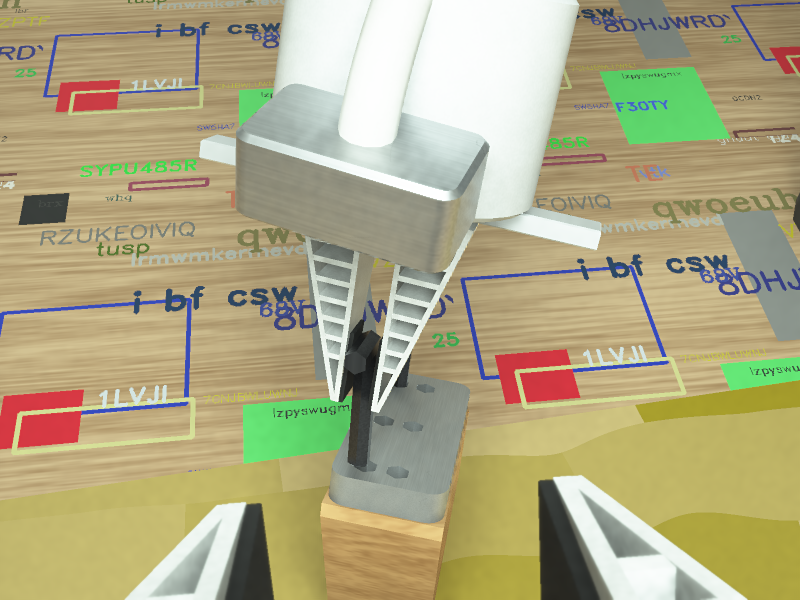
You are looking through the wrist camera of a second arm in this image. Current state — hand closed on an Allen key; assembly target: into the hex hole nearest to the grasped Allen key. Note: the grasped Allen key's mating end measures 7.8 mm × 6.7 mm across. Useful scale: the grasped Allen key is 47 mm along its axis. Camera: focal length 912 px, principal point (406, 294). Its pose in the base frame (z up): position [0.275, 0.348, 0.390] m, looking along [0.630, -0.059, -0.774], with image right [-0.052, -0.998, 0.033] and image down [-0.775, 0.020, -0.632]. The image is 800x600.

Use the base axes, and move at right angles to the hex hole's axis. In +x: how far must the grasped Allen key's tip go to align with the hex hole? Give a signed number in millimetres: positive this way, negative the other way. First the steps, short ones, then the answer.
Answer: Move right ≈ 2.6 mm, along [-0.14, -0.99, -0.07]
Move away from the camera ≈ 1.4 mm, along [0.86, -0.09, -0.51]
x: 2.6 × -0.14 + 1.4 × 0.86 = 0.8 mm
So: 0.8

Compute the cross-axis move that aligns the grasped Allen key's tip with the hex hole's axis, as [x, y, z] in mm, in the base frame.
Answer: [0.9, -2.7, -0.9]

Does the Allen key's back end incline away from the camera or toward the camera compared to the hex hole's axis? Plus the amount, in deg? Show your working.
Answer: If it were straight, the Allen key would be seen about 59° from end-on
It's seen about 60° from end-on
Its back end leans 60 - 59 = 1° away from the camera, so its leading end points toward the camera
So: 1° away

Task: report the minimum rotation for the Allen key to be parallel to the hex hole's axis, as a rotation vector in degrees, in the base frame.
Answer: [2, -1, -1]

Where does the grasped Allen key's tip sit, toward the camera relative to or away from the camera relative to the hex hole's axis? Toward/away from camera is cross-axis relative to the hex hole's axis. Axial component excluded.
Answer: Toward

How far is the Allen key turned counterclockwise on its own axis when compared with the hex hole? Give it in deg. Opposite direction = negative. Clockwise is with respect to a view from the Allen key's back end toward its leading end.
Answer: -3

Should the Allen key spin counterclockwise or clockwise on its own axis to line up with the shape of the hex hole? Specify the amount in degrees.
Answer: 3° counterclockwise

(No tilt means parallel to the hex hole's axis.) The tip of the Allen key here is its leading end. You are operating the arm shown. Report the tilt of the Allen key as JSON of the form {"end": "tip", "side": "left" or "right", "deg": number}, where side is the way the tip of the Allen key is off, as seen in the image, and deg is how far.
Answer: {"end": "tip", "side": "right", "deg": 3}

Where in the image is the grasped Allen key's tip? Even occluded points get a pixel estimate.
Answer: (358, 462)

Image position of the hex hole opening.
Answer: (365, 465)

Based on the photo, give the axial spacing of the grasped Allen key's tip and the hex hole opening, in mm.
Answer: 1.9

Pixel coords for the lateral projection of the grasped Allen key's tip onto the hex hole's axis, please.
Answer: (366, 461)

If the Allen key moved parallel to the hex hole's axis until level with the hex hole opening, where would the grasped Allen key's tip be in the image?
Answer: (357, 467)
